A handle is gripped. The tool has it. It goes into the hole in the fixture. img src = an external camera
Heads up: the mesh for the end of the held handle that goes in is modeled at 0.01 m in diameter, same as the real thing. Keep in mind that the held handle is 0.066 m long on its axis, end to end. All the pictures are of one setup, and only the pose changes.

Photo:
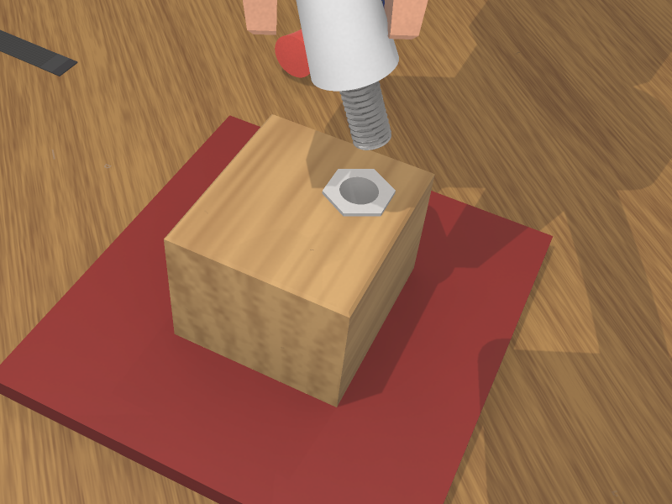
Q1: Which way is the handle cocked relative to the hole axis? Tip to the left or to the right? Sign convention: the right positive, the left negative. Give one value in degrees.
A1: 19

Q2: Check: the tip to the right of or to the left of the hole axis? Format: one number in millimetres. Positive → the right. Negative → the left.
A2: 1.7

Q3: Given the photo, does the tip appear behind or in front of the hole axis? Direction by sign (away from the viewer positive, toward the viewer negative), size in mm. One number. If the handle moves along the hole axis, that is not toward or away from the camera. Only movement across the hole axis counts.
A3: -6.7

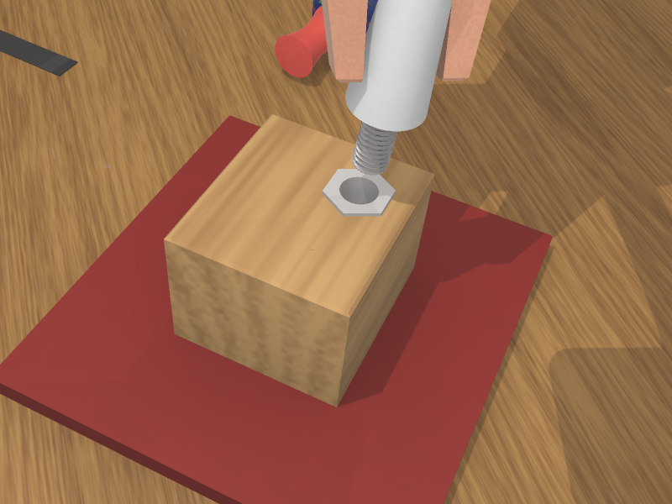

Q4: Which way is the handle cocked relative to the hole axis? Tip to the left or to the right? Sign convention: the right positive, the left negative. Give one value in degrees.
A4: -6

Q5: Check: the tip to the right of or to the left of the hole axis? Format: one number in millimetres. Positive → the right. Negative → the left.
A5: 1.7

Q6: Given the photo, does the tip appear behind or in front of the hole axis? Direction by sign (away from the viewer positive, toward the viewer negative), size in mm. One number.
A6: 1.5

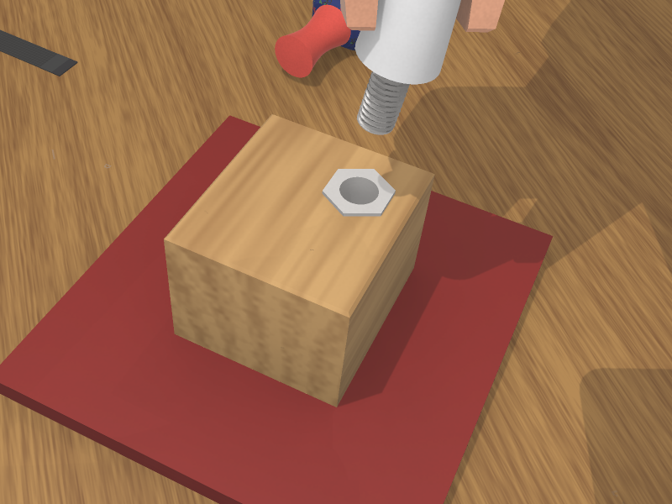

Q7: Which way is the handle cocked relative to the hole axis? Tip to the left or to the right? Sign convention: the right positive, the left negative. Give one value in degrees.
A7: -9

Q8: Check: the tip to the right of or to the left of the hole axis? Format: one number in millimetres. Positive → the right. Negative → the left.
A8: 1.7

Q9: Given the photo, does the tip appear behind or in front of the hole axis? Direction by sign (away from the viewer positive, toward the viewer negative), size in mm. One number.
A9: -0.6

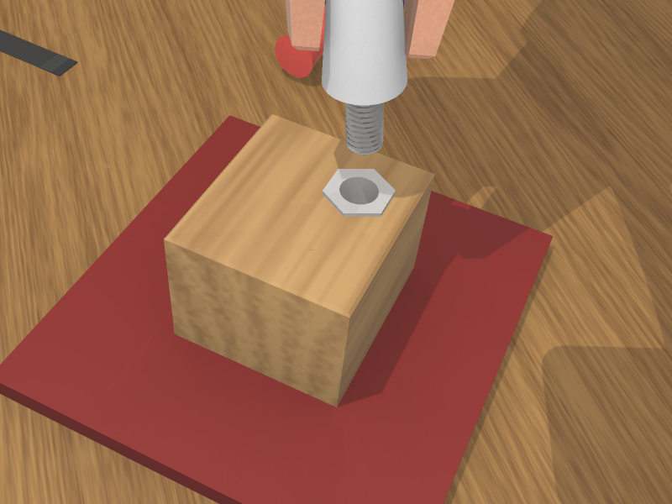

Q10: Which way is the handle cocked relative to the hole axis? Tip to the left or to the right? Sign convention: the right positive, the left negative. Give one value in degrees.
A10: 6

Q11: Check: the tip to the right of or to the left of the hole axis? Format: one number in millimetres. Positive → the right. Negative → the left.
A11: -0.2

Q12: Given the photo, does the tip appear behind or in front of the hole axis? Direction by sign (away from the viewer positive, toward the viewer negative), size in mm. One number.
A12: 1.9

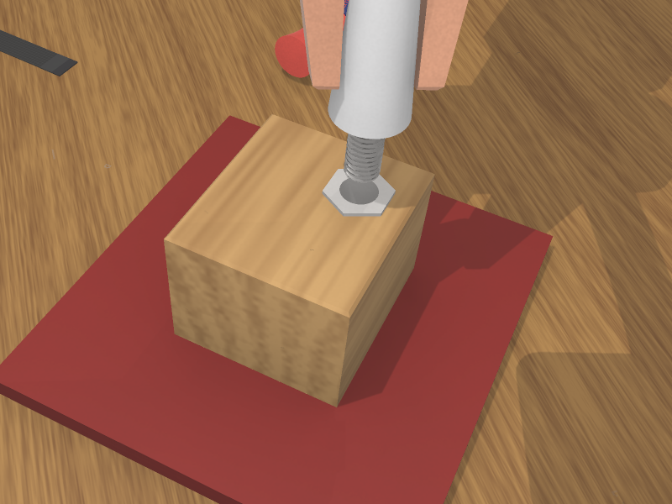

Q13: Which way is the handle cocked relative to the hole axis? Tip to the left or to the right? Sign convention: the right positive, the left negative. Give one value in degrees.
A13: 0

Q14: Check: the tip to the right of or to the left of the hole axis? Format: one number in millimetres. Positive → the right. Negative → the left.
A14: 0.0

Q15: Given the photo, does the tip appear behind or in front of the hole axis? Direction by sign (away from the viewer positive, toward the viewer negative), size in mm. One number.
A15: 0.0

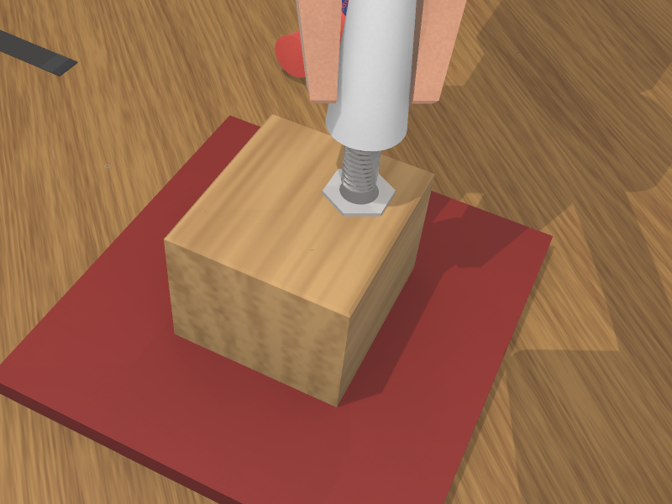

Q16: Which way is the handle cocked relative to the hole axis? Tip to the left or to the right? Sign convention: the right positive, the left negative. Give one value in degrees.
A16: 0

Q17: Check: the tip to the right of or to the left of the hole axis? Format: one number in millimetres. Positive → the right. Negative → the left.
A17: -0.5

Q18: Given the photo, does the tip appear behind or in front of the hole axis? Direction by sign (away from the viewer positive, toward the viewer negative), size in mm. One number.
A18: 1.4

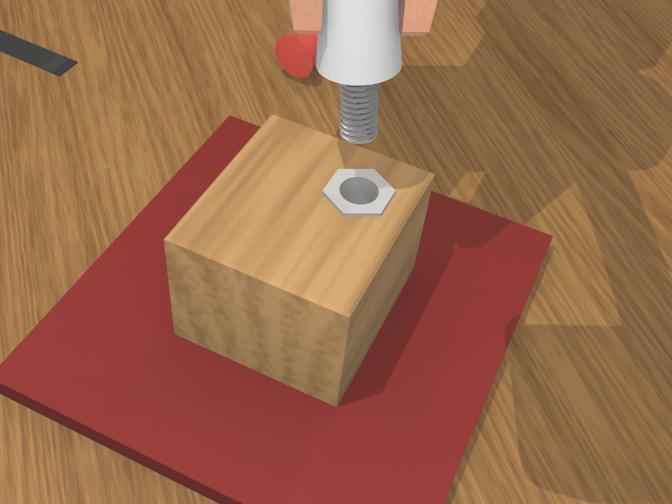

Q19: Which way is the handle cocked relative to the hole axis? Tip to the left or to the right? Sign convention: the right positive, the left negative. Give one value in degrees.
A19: 6

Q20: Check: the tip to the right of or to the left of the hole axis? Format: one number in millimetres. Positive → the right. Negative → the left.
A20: -2.0

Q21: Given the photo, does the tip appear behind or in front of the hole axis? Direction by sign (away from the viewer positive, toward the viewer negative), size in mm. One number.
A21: 1.7
